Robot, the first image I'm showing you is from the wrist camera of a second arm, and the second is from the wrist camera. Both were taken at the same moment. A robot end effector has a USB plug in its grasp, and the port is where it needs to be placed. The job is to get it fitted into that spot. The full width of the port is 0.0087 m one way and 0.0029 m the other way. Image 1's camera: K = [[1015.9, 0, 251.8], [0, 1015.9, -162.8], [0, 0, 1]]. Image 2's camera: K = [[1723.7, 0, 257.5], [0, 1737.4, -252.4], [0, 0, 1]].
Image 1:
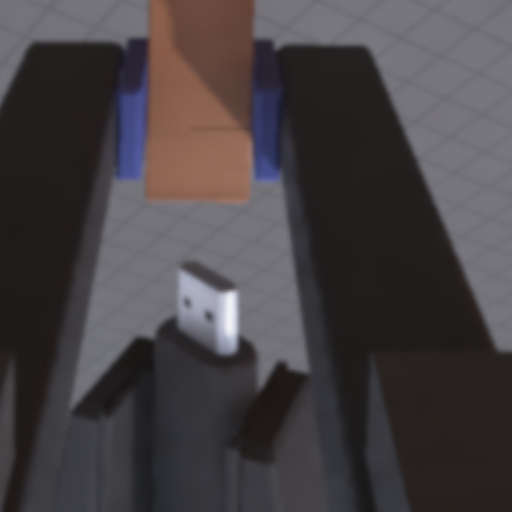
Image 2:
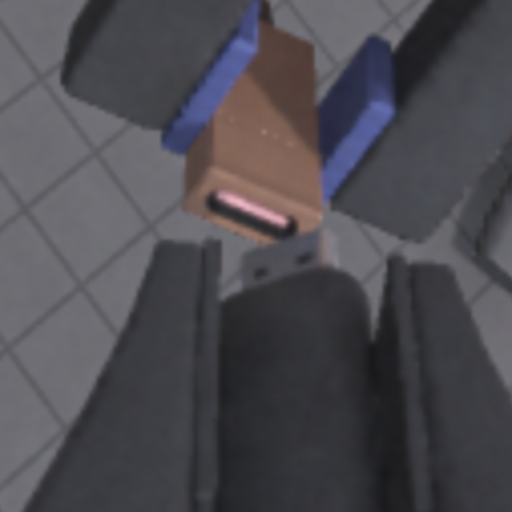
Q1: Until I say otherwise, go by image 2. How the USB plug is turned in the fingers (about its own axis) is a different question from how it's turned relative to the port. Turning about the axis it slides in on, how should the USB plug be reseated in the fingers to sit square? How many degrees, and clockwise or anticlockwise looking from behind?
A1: 28.1 degrees clockwise
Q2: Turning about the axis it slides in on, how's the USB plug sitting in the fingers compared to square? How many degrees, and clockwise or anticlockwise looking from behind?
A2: 28.1 degrees anticlockwise
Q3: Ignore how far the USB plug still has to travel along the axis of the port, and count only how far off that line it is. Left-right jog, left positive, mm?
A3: 3 mm
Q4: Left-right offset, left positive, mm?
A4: -3 mm
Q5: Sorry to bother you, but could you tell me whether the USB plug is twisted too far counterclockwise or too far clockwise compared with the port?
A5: Counterclockwise
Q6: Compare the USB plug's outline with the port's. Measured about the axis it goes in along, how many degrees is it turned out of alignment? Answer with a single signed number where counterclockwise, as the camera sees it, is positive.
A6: +50.0 degrees
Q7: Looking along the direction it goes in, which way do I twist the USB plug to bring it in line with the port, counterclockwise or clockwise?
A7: Twist it 50.0° clockwise.
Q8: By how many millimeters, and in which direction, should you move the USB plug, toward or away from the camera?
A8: 3 mm away from the camera
